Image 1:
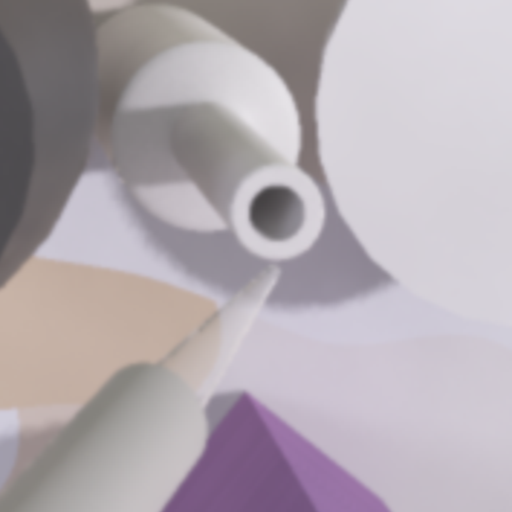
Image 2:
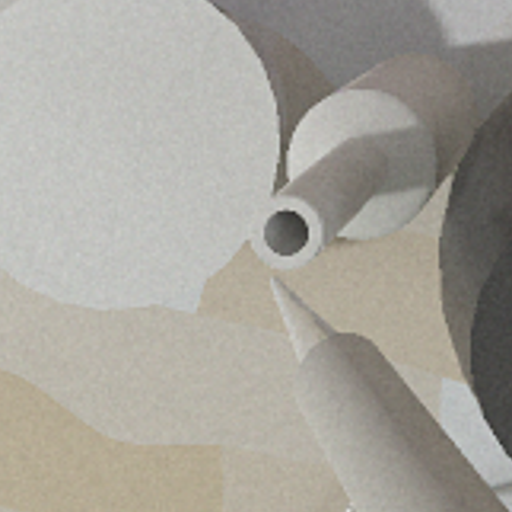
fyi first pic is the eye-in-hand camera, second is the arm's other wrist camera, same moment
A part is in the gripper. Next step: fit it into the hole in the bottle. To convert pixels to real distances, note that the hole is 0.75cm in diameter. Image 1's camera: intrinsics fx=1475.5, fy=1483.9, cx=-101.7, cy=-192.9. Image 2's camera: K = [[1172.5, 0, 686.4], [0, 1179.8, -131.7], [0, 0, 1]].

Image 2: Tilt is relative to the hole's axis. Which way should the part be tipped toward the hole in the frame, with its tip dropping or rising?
rising
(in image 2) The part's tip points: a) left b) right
a
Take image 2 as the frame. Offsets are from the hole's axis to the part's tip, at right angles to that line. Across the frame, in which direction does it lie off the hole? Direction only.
right
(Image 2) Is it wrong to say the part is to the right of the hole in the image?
No
